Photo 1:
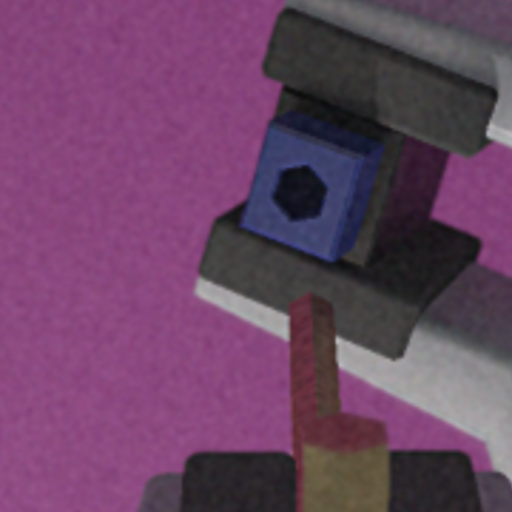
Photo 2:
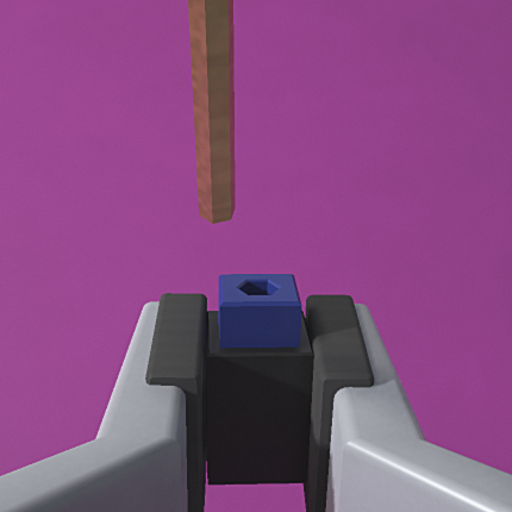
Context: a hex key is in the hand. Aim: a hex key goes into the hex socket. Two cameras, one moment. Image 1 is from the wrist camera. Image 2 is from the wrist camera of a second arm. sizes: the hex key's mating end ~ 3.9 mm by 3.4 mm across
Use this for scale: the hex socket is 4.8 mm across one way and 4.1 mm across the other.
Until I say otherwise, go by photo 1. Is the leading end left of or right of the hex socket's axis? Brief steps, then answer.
Leading end at [310, 314], hex socket at [299, 192]
Gap along the axis ≈ 11.6 mm
Pushed straight in, it lands at [360, 278]
Its miss has a component of 62.1 px right
Scale that way ≈ 11.69 px/mm
Offset = 62.1 / 11.69 = 5.3 mm
So: right
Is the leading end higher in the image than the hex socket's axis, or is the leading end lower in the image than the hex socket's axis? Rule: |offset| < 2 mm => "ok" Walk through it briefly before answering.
Leading end at [310, 314], hex socket at [299, 192]
Gap along the axis ≈ 11.6 mm
Pushed straight in, it lands at [360, 278]
Its miss has a component of 80.7 px down in the image
Scale that way ≈ 12.09 px/mm
Offset = 80.7 / 12.09 = 6.7 mm
So: lower
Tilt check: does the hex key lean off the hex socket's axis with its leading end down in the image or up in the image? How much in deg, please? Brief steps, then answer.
Leading end at [310, 314]
20 mm back along its center line: [316, 432]
If it were straight, that would be at [207, 388]
The difference has a component of 38.0 px down in the image
At about 14.2 px/mm, that's 38.0 / 14.2 = 2.7 mm
Its rear end leans asin(2.7 / 20) = 8° that way, so its leading end points up in the image
So: 8° up
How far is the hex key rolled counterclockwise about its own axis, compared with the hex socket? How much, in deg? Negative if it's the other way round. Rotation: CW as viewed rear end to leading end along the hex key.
15
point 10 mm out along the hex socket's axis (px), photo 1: [253, 217]
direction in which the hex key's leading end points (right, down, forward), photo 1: [0.00, -0.44, 0.90]
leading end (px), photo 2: [217, 213]
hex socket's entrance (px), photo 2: [258, 287]
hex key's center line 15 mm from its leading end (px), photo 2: [213, 89]
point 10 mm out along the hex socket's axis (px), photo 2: [260, 205]
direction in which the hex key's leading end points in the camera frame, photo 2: [0.00, 0.69, 0.72]
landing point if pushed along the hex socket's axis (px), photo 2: [217, 313]
